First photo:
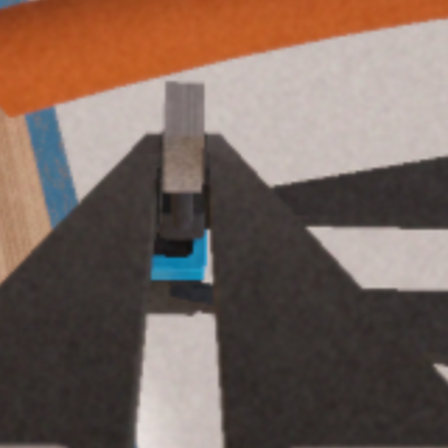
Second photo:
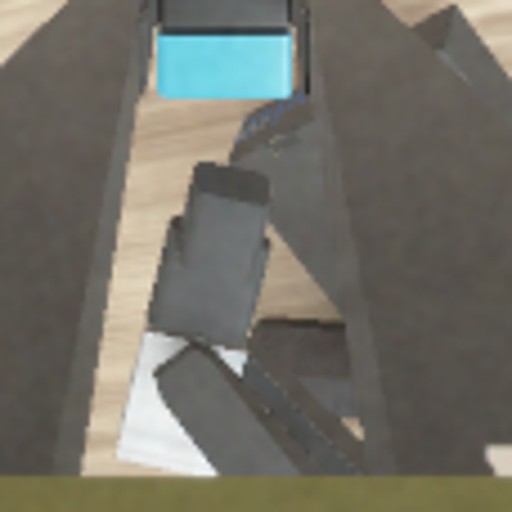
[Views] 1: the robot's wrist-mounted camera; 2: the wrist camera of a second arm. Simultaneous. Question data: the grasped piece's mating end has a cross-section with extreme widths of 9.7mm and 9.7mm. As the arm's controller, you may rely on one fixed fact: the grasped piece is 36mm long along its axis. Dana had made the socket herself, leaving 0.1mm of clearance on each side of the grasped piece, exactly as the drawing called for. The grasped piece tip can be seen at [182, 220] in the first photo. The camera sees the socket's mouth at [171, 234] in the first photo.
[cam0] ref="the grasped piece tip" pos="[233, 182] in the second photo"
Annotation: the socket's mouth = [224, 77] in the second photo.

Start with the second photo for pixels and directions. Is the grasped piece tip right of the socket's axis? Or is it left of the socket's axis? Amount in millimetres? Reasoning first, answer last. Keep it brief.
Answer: Tip at [233, 182], socket at [224, 77]
Gap along the axis ≈ 12.4 mm
Pushed straight in, it lands at [233, 82]
Its miss has a component of 8.6 px right
Scale that way ≈ 8.35 px/mm
Offset = 8.6 / 8.35 = 1.0 mm
Answer: 1.0 mm right

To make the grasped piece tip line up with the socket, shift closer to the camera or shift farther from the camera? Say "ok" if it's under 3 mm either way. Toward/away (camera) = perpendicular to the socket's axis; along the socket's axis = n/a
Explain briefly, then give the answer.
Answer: The second photo: tip at [233, 182], socket at [224, 77]
The first photo: tip at [182, 220], socket at [171, 234]
Let g be the gap along the axis, d the offset away from the second photo's camera, and s the offset to the right in the second photo
s ≈ 1.0 mm
In the second photo it looks 12.4 mm out along the axis: 0.95 g - 0.32 d = 12.4
In the first photo it looks 2.0 mm across the axis (right is positive): -1.0 d + 0.06 s = 2.0
Solving: g = 12.4 mm, d = -1.9 mm
Answer: ok

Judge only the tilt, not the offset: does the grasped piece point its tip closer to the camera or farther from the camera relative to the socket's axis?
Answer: closer
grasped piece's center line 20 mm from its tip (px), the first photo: [183, 161]
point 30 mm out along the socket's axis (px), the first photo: [175, 183]
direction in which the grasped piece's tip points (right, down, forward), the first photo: [-0.02, 0.70, 0.71]
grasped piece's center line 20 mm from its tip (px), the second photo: [195, 333]
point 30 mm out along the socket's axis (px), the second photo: [224, 314]
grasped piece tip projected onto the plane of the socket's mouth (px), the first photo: [180, 239]
